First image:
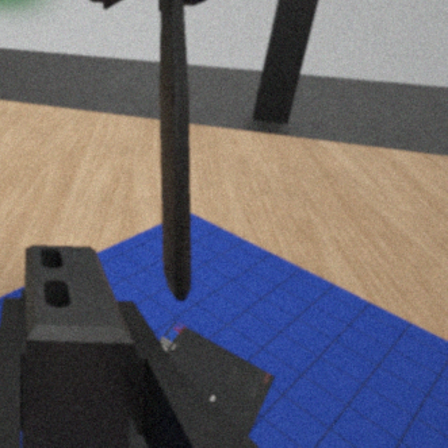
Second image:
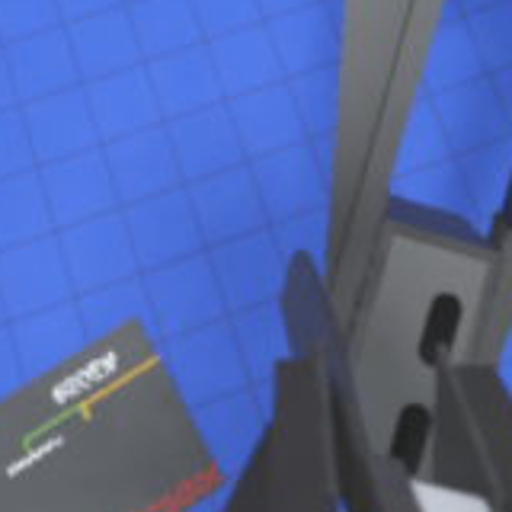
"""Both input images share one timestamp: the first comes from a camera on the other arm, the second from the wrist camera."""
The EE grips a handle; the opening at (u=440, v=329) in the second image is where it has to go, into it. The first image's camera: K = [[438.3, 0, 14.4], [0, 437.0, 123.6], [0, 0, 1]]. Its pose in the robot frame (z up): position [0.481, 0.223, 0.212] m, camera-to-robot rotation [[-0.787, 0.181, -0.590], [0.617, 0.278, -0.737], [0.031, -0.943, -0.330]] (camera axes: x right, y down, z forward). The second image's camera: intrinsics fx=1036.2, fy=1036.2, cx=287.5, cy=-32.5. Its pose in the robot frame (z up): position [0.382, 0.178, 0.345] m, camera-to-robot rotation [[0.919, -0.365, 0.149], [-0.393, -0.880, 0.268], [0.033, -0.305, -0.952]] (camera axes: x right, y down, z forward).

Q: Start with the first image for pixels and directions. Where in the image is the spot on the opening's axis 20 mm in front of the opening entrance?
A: [59, 217]
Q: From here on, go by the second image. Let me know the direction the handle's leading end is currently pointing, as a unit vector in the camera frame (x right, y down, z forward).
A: [-0.06, 0.07, 1.00]
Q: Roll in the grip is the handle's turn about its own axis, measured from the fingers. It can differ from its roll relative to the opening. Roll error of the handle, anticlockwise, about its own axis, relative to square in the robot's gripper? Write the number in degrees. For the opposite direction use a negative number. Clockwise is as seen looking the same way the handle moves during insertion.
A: -14
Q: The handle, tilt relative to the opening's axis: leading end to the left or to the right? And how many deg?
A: left, 5 deg
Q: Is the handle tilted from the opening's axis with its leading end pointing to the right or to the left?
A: left
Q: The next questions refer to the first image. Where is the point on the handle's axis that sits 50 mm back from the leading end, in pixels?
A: [173, 96]
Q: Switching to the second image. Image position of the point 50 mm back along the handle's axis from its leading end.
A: [317, 352]
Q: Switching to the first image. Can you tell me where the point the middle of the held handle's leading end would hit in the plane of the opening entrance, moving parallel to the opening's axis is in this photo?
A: [176, 299]
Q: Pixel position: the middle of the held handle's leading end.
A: [177, 294]
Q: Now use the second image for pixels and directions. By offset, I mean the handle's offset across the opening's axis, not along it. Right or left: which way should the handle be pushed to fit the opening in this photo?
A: It should be pushed to the right.
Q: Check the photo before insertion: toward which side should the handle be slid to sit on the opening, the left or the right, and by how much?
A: The right, 28.2 mm
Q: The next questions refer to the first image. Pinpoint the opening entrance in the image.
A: [56, 292]
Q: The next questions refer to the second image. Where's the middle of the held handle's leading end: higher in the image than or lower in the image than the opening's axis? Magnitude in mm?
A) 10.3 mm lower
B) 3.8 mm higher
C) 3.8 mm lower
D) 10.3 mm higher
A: D
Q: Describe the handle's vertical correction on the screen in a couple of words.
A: Move it down
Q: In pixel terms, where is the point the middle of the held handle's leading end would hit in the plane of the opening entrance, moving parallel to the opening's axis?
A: [293, 274]
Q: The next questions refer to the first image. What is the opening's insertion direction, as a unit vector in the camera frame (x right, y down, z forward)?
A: [-0.02, 0.99, 0.11]
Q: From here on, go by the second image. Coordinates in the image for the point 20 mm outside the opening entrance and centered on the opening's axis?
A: [455, 359]
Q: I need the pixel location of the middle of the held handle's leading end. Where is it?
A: [293, 276]
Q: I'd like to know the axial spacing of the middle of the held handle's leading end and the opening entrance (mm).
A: 1.6 mm
